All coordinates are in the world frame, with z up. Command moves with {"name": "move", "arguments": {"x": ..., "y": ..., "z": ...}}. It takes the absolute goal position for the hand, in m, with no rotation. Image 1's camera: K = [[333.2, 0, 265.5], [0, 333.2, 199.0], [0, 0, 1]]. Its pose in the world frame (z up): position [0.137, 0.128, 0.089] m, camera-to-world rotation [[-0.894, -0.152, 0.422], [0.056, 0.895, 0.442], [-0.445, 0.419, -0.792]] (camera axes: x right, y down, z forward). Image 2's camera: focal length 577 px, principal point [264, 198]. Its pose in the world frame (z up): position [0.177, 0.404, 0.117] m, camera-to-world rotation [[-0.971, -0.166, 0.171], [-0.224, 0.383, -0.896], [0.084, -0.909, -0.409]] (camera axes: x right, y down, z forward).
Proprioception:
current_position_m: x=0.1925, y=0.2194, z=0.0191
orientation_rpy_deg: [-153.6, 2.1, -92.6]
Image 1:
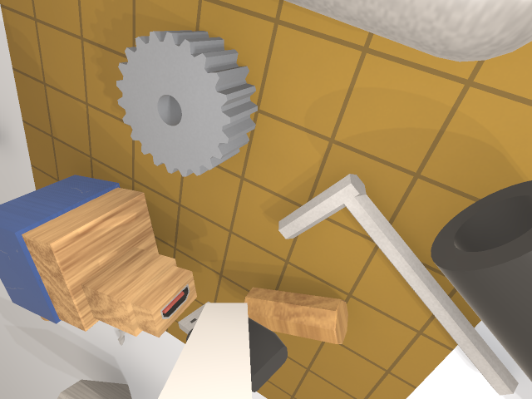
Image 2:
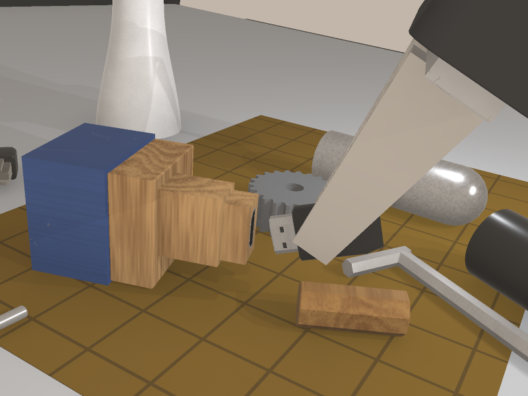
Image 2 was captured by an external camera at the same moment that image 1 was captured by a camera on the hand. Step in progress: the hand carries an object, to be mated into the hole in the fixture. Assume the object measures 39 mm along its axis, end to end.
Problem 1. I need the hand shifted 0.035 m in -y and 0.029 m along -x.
{"name": "move", "arguments": {"x": 0.1635, "y": 0.1844, "z": 0.0191}}
